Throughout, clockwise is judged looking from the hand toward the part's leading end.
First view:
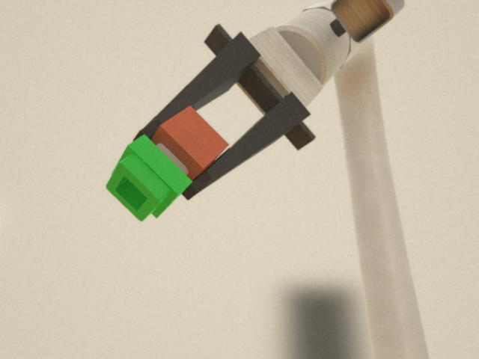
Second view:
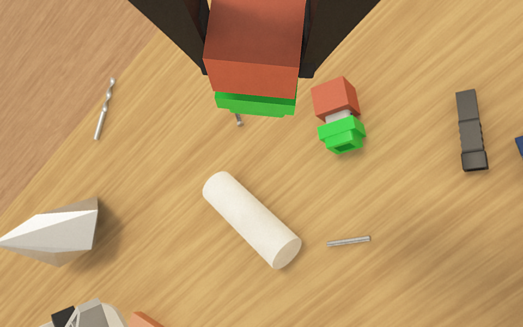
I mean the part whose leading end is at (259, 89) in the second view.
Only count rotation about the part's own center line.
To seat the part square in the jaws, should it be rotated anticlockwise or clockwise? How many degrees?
4.1 deg anticlockwise
